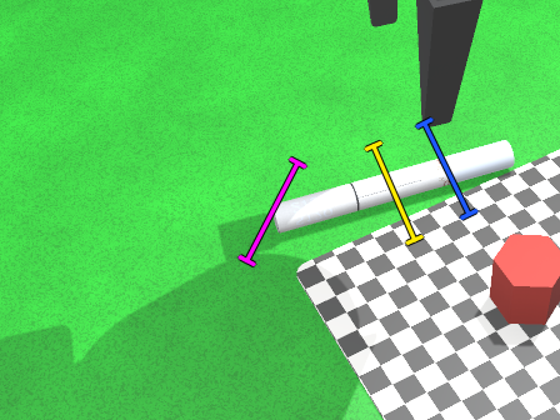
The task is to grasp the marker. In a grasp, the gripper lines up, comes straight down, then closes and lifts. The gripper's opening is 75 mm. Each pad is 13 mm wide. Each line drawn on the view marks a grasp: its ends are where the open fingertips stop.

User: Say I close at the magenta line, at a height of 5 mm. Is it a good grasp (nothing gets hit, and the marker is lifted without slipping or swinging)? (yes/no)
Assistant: no
